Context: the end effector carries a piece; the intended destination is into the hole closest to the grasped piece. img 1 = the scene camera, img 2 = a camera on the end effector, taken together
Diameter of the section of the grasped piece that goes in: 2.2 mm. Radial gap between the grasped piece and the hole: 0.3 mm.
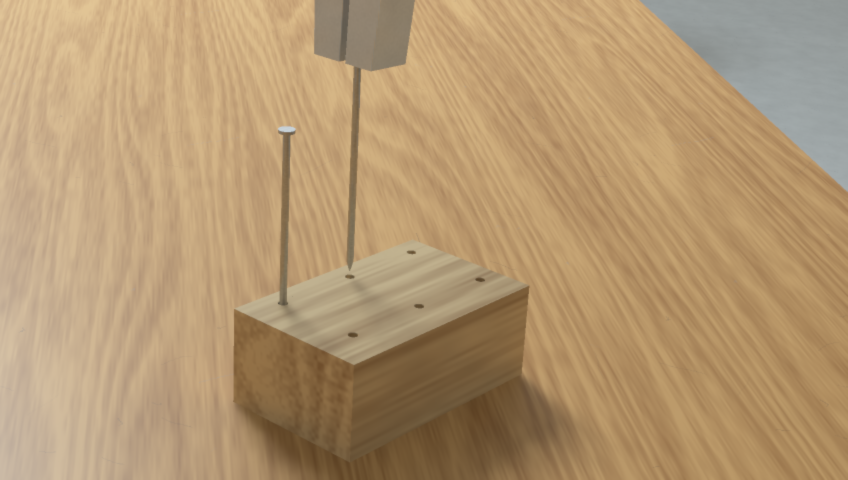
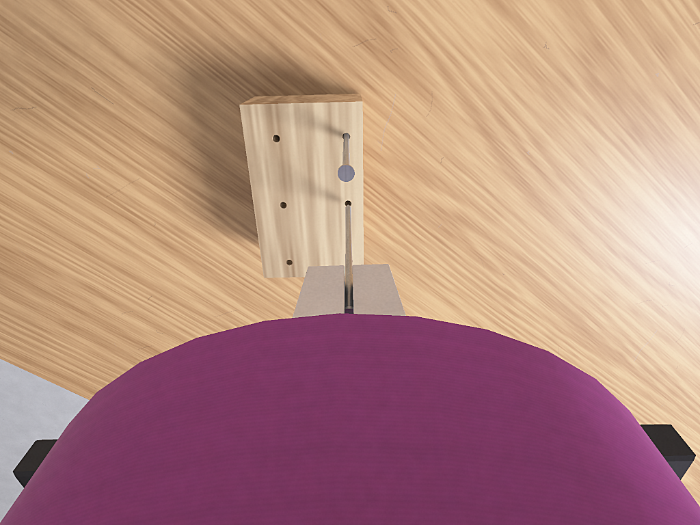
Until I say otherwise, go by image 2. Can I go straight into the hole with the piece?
Yes. It's lined up and straight, so guide it straight in.
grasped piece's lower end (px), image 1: (349, 270)
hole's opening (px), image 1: (349, 276)
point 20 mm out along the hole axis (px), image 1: (352, 214)
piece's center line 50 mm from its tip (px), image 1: (355, 111)
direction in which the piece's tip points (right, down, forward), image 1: [-0.05, 0.92, 0.39]
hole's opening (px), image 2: (347, 203)
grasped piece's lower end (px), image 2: (348, 205)
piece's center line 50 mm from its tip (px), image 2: (348, 259)
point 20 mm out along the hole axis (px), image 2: (348, 221)
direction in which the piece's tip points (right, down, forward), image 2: [0.00, -0.47, 0.88]
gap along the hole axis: 2 mm
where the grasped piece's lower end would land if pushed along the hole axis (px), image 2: (348, 203)
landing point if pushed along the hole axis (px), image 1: (349, 276)
